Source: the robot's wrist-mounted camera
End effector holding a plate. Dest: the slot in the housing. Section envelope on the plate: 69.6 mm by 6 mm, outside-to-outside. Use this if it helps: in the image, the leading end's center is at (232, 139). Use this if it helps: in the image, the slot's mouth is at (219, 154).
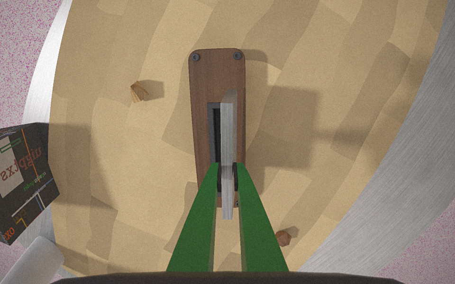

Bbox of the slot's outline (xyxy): [213, 108, 225, 192]
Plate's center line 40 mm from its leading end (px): (227, 166)
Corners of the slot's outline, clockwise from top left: (213, 108), (222, 108), (225, 192), (217, 192)
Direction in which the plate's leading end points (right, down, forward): [0.09, -0.38, 0.92]
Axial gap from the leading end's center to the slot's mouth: 9.5 mm
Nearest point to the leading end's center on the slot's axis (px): (218, 159)
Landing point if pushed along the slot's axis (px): (232, 134)
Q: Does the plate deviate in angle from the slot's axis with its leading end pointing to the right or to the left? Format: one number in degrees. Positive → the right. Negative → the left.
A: 2.6
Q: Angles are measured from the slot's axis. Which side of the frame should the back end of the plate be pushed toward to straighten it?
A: Right
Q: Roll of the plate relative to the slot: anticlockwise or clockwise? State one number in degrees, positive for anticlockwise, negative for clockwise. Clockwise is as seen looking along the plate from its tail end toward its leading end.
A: -1.4
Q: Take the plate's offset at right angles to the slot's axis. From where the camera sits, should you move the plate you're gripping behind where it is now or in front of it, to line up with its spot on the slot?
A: Behind
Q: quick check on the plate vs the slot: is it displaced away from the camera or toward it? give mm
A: toward the camera, 16.9 mm
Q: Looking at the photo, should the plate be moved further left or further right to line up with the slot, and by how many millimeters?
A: Further left, 7.9 mm
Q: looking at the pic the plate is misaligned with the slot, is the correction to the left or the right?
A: to the left
